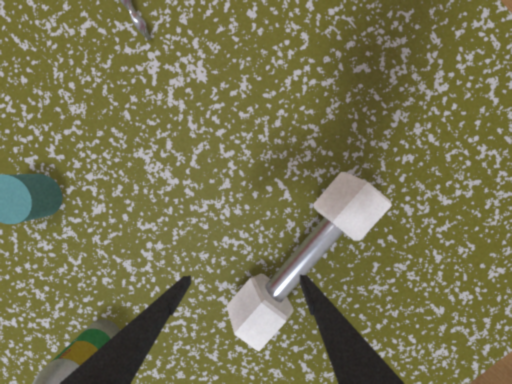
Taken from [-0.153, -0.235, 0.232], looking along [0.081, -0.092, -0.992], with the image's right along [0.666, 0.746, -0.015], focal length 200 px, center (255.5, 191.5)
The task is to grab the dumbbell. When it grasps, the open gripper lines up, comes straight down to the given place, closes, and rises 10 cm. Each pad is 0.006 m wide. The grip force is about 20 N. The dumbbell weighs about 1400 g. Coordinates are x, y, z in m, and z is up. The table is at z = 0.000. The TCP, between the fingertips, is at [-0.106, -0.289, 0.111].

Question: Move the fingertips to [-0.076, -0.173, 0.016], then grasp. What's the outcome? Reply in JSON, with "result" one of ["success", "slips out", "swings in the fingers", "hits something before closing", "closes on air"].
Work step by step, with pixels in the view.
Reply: Open fingertips: [316, 183] and [382, 182]
Their height above the table: 0.016 m
Way in: clear.
The fingers overlap it by 0.038 m from their tips.
They meet a corner or a slope.
That's too steep for friction to hold.
Answer: {"result": "slips out"}

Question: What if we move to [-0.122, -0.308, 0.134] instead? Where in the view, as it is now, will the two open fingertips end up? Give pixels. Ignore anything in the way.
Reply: [129, 302] and [260, 302]

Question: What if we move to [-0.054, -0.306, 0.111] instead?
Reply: [226, 347] and [330, 347]

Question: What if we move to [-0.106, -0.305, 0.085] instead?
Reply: [187, 273] and [276, 272]

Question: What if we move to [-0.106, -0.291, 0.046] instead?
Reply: [212, 243] and [284, 242]
